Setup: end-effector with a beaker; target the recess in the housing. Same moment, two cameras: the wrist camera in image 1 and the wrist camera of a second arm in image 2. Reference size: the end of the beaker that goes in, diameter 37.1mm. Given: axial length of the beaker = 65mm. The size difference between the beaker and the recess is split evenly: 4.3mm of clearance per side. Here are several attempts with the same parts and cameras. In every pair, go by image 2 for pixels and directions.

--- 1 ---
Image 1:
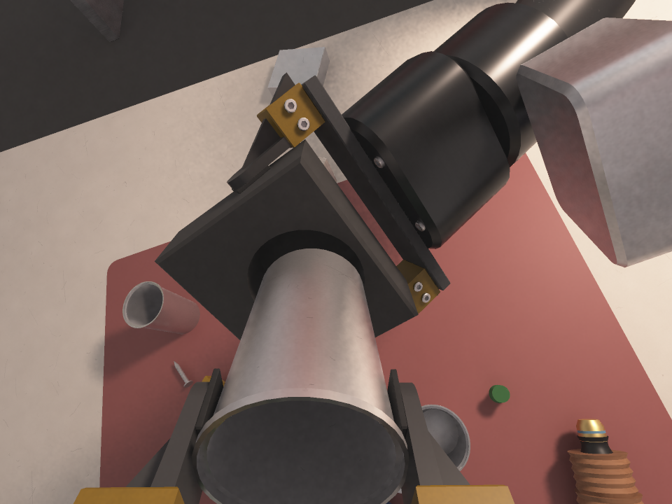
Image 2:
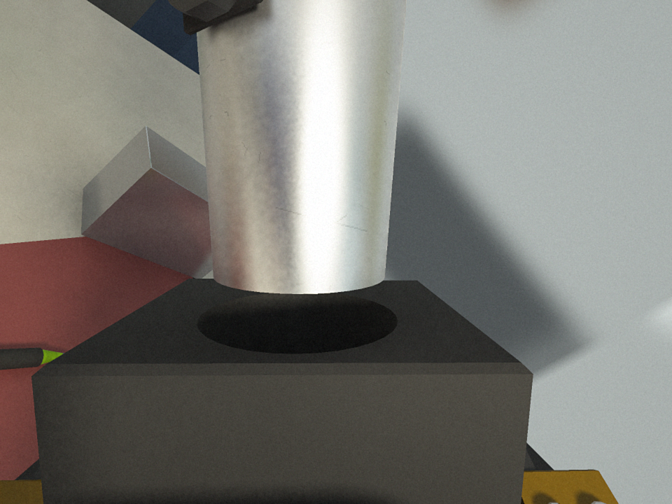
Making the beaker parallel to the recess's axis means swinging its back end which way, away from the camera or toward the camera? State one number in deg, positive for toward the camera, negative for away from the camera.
0
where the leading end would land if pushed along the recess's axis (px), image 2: (300,319)

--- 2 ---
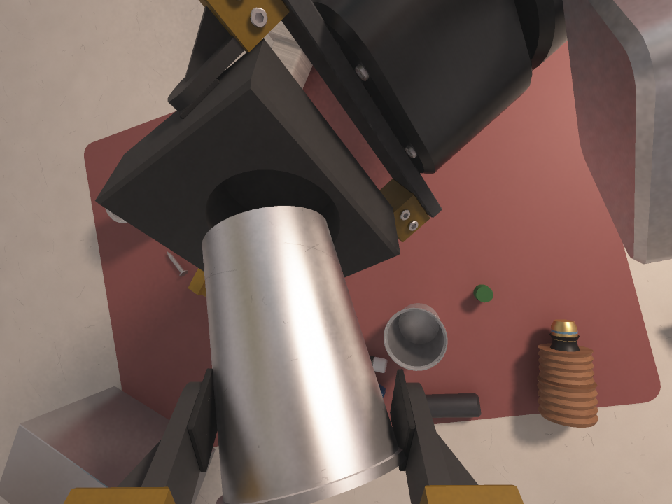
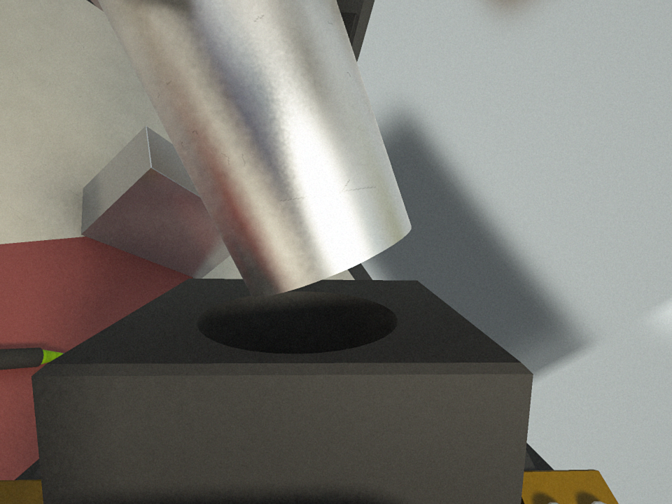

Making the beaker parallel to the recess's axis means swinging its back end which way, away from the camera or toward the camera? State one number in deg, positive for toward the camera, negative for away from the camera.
-1
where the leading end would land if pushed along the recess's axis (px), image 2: (328,321)

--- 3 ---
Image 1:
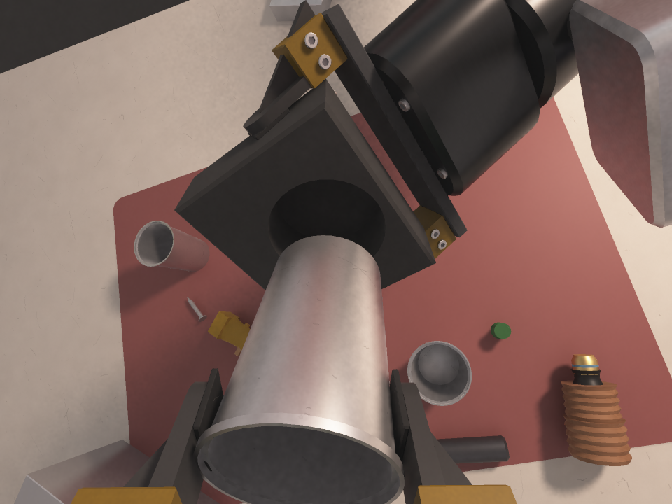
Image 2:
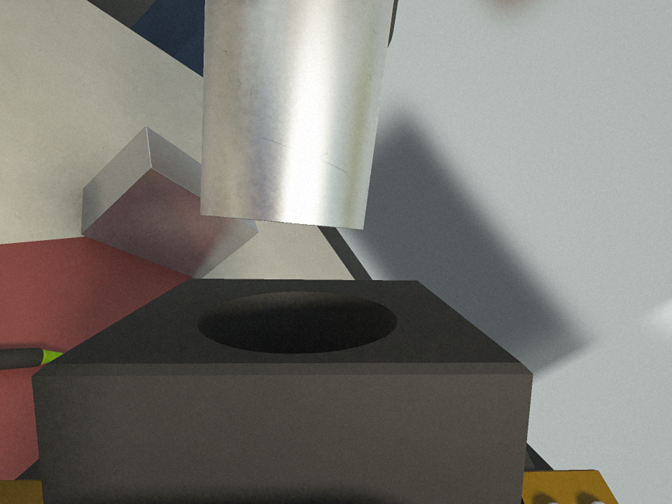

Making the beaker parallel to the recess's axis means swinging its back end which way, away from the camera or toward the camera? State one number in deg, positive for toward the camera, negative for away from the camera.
4
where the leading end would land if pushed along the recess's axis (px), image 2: (284,311)

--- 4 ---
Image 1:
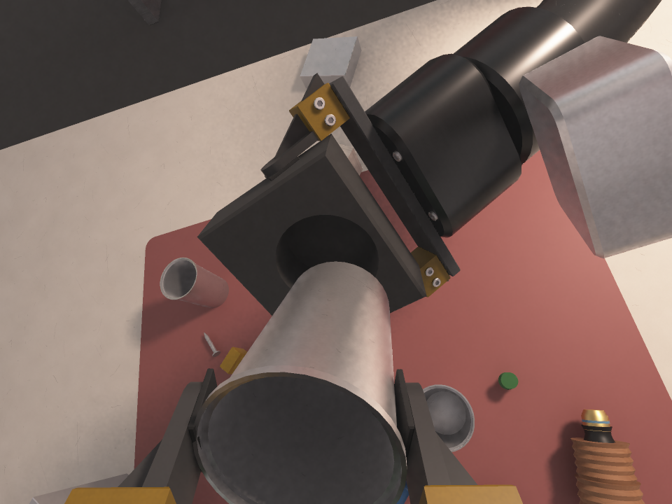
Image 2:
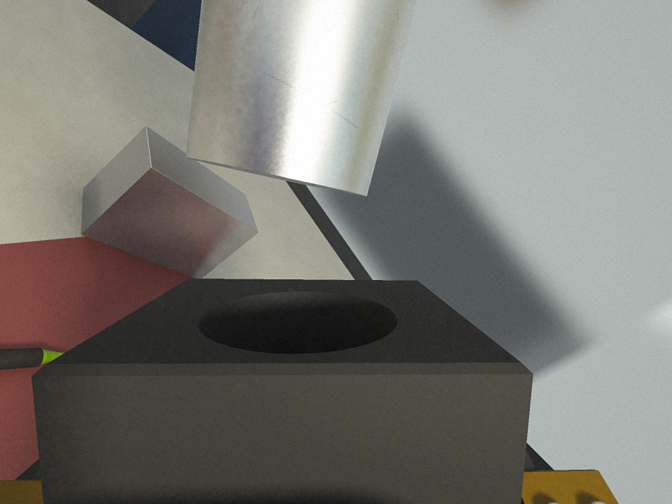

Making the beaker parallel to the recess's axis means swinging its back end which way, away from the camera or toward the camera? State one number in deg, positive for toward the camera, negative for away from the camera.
-2
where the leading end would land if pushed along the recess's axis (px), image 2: (280,322)

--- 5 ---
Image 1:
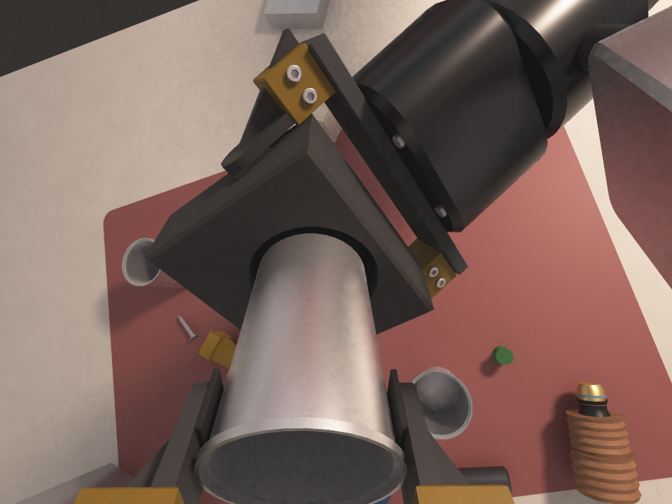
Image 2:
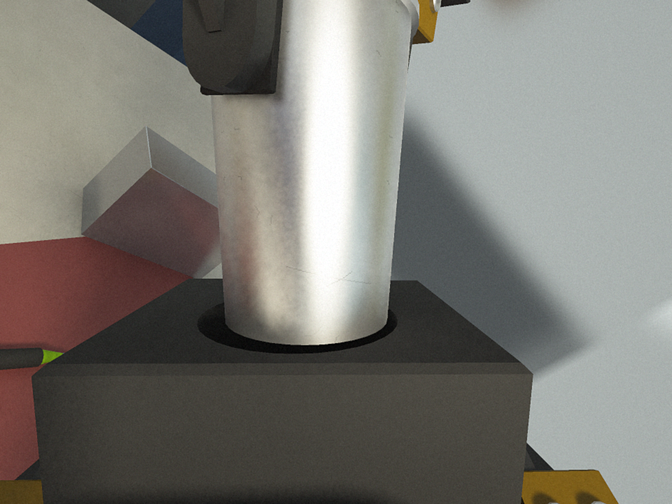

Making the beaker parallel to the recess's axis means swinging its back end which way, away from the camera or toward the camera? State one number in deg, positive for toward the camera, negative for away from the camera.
0
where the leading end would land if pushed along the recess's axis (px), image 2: (307,315)

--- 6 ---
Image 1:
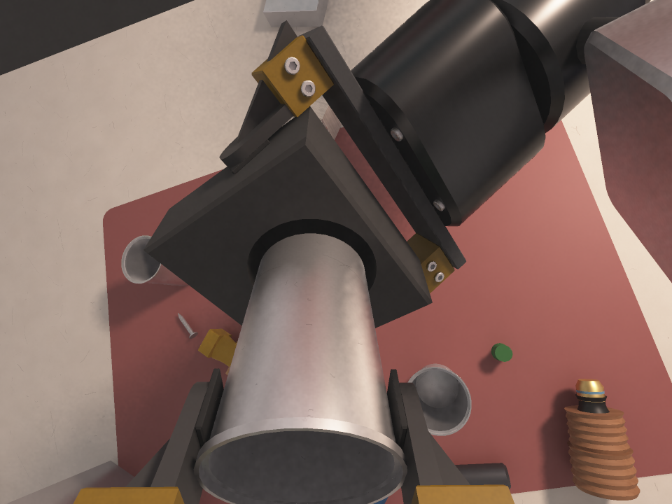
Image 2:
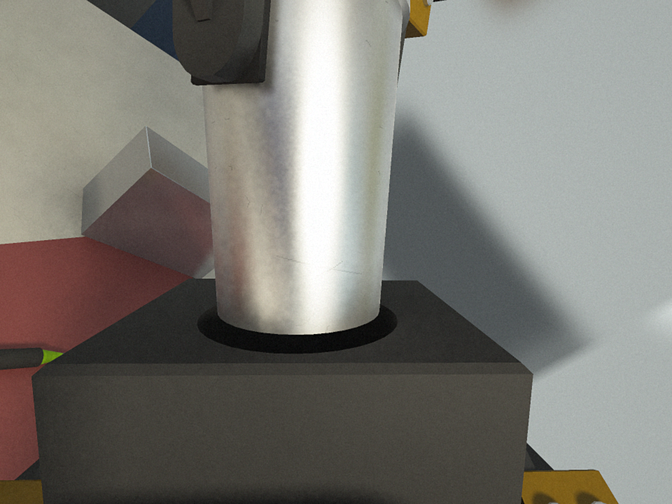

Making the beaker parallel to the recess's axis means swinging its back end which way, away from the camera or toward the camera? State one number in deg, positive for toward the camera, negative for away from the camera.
0
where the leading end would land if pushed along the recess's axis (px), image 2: (299,314)
